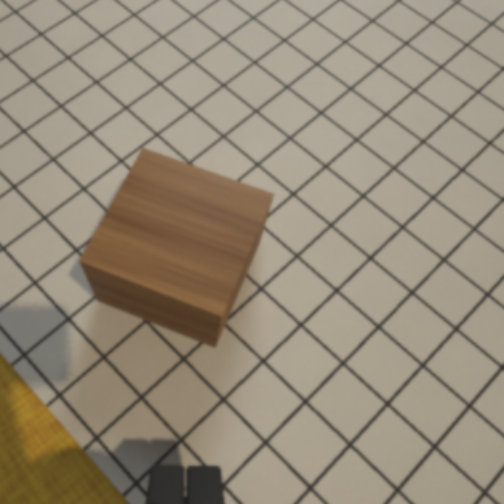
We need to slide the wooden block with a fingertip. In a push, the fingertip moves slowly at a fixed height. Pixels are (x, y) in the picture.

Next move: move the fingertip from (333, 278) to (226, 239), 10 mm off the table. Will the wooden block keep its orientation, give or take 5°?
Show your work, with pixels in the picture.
In the picture, it goes mostly left.
The center of mass is at (180, 250). Projected to the push's height, it's at (180, 261).
The push's line passes above the center of mass.
Pushing left, above the center of mass, turns it counterclockwise.
Answer: No
